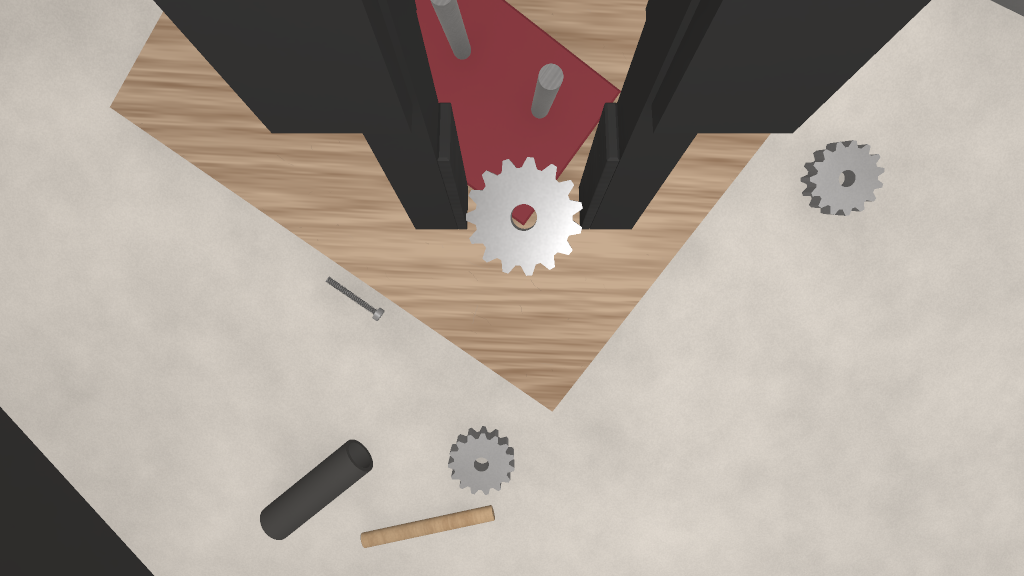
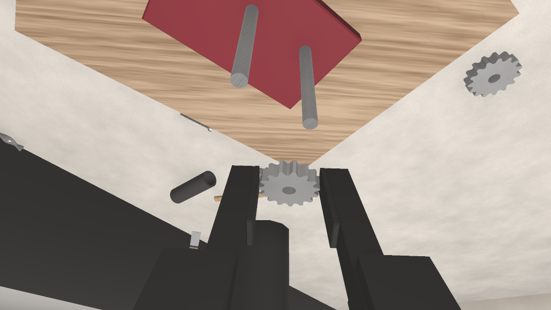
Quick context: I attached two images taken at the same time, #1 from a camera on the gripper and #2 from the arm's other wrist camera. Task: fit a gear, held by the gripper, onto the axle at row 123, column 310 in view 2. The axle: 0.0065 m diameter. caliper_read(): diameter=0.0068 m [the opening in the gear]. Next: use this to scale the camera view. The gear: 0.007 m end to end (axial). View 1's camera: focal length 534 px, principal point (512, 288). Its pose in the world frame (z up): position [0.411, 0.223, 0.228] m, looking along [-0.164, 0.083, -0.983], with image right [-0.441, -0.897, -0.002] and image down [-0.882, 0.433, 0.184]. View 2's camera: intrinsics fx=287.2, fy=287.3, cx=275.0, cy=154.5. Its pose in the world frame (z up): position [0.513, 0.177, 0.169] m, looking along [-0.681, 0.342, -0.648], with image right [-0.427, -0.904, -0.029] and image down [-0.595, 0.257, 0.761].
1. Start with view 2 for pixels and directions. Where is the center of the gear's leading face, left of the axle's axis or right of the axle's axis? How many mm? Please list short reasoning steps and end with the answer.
Leading end at (289, 178), axle at (310, 123)
Gap along the axis ≈ 2.5 mm
Pushed straight on, it lands at (289, 174)
Its miss has a component of 22.1 px left
Scale that way ≈ 2.16 px/mm
Offset = 22.1 / 2.16 = 10.2 mm
So: Left, 10.2 mm

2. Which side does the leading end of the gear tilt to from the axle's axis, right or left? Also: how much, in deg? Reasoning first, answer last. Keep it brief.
Leading end at (289, 178)
10 mm back along its center line: (288, 195)
If it were straight, that would be at (289, 195)
The difference has a component of 1.1 px left
At about 2.06 px/mm, that's 1.1 / 2.06 = 0.5 mm
Its rear end leans asin(0.5 / 10) = 3° that way, so its leading end points right
So: Right, 3°

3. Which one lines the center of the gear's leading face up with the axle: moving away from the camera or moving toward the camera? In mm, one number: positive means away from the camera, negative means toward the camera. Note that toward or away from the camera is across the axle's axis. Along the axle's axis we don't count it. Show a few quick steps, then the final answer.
Leading end at (289, 178), axle at (310, 123)
Gap along the axis ≈ 2.5 mm
Pushed straight on, it lands at (289, 174)
Its miss has a component of 49.3 px away from the camera
Scale that way ≈ 1.41 px/mm
Offset = 49.3 / 1.41 = 35.0 mm
So: -35.0
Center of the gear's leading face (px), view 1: (524, 216)
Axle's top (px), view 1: (550, 76)
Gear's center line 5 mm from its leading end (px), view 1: (523, 217)
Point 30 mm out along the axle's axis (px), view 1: (561, 46)
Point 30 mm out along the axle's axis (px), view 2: (314, 183)
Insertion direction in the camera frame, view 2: [0.03, -0.76, 0.65]
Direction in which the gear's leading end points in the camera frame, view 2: [0.08, -0.76, 0.64]
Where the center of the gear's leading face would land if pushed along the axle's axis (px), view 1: (524, 215)

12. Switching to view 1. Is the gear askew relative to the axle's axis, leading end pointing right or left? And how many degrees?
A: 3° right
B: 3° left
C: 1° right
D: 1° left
A

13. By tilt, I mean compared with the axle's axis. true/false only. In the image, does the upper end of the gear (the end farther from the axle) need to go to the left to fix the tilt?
false

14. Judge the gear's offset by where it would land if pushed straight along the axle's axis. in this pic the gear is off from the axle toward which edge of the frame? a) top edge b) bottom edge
b

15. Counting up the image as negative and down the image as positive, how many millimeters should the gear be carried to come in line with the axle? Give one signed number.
-35.8 mm
